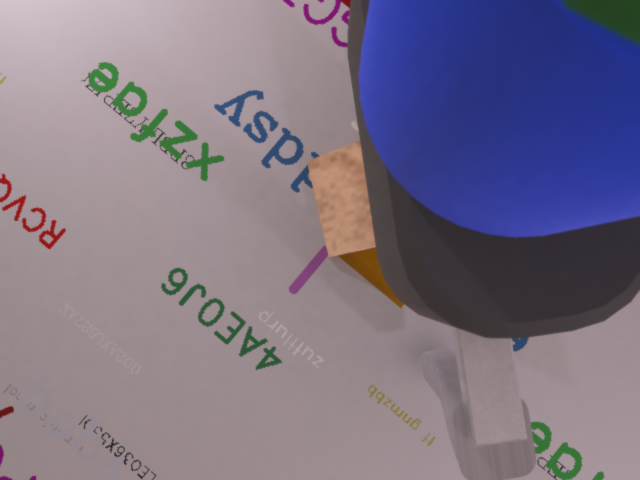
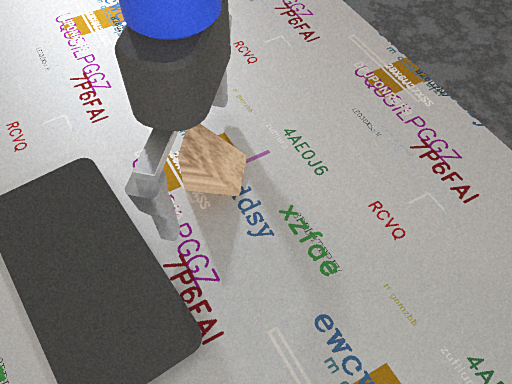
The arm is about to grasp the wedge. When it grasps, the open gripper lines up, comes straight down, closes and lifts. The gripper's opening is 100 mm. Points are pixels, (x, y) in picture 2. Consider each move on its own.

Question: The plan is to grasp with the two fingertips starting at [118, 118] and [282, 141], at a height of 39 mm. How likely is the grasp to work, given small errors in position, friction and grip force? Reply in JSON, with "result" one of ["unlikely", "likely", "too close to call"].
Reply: {"result": "unlikely"}

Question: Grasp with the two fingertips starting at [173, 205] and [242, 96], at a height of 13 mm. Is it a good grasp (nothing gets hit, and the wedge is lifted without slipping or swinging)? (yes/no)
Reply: yes

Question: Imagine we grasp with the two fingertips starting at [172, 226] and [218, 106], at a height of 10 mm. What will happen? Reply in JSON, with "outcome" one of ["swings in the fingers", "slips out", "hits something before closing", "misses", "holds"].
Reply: {"outcome": "holds"}
